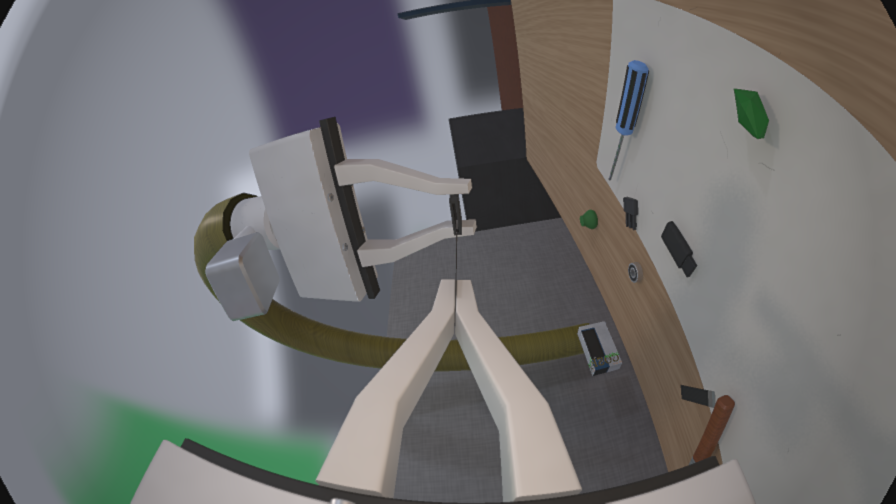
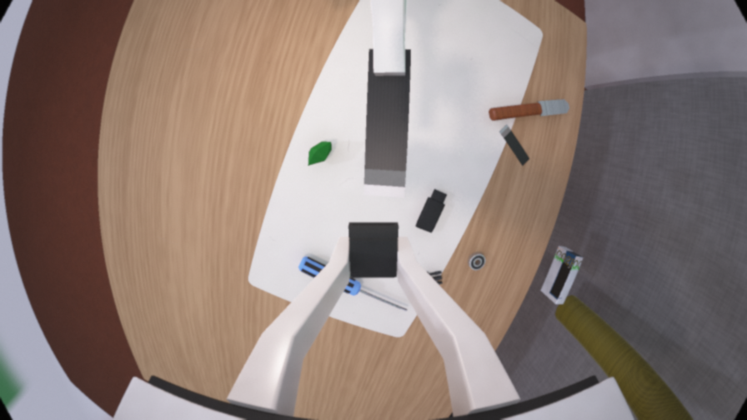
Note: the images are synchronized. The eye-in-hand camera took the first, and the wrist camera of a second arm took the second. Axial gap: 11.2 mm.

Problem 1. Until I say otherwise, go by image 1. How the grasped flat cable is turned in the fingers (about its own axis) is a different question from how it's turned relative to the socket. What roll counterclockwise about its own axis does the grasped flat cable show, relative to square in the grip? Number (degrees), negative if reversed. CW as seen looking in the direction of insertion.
0

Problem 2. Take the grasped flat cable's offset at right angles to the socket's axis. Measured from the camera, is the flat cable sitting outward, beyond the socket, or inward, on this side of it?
Outward

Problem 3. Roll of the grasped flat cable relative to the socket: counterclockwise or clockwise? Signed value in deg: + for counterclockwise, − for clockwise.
-9

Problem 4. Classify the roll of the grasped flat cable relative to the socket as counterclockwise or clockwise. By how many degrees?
9° clockwise

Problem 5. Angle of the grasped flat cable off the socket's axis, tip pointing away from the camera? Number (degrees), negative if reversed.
-2
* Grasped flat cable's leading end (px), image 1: (456, 234)
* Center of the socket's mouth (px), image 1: (455, 218)
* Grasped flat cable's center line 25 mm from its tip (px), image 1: (456, 261)
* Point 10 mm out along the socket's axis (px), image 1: (455, 226)
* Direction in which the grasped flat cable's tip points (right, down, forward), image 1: [0.03, -0.51, 0.86]
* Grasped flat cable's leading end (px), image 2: (383, 196)
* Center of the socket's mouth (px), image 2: (373, 223)
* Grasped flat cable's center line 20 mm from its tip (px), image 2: (386, 143)
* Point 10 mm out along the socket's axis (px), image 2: (373, 199)
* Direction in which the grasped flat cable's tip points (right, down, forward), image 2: [-0.04, 0.96, 0.28]
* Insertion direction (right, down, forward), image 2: [0.00, 0.96, 0.29]
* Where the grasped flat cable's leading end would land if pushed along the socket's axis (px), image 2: (383, 223)
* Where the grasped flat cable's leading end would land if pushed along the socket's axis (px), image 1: (457, 225)

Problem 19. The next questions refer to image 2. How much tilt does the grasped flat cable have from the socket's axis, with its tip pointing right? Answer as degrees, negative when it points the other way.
-2

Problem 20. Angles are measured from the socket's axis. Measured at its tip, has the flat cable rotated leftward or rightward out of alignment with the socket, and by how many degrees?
Leftward, 2°

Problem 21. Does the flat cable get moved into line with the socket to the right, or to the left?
left

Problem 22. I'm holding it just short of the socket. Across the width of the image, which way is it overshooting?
To the right.
